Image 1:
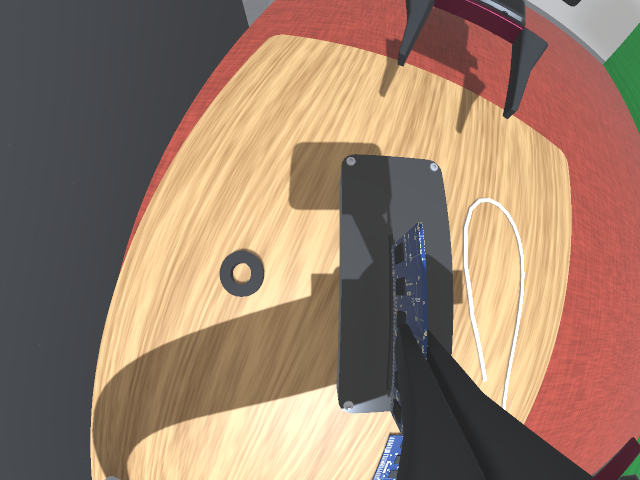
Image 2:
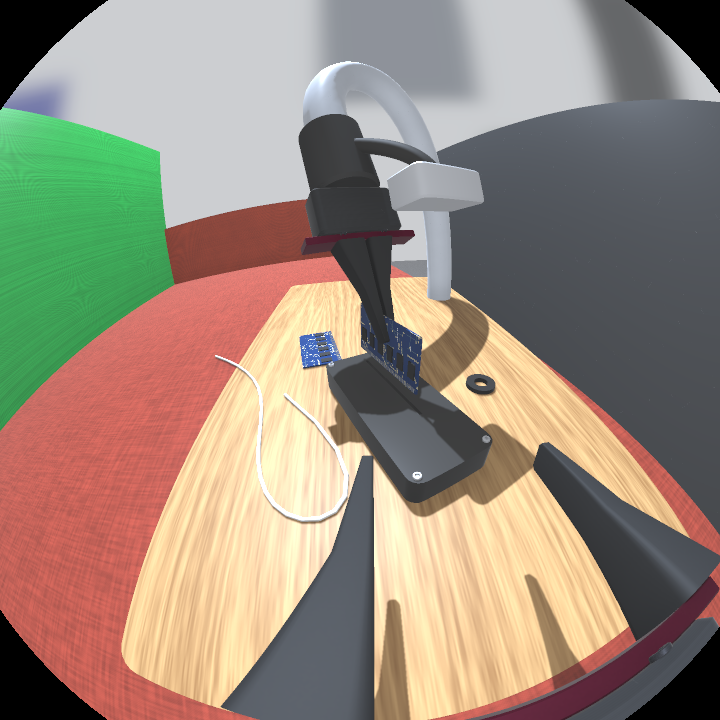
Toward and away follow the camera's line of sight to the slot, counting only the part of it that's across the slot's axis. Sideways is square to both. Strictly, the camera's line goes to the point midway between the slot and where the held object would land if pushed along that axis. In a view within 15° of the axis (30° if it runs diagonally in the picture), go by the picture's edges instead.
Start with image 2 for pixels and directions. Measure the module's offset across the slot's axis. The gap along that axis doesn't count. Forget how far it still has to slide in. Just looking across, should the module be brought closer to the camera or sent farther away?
closer
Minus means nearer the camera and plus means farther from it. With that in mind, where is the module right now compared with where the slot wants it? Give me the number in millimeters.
+8.3 mm
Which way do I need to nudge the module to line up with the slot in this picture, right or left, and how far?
Right, 3.6 mm
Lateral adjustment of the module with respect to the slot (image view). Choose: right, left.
Right
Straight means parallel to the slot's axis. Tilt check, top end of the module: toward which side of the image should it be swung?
Left
